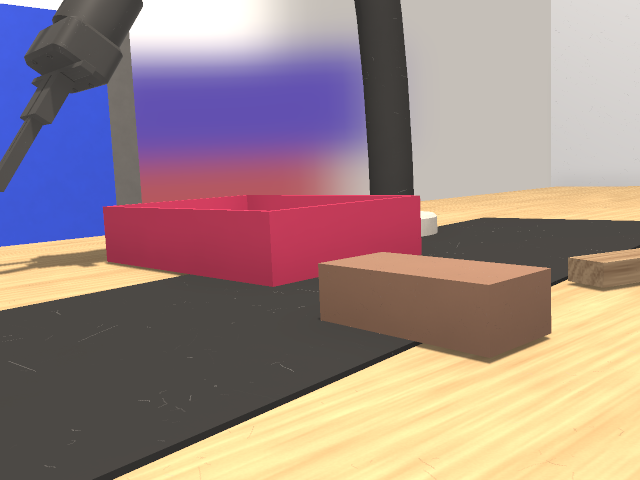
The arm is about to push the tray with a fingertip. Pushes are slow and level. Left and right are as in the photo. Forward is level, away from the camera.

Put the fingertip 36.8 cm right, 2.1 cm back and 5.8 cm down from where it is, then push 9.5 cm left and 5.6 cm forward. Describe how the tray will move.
It slides, and turns counterclockwise by about 10° (seen from above).
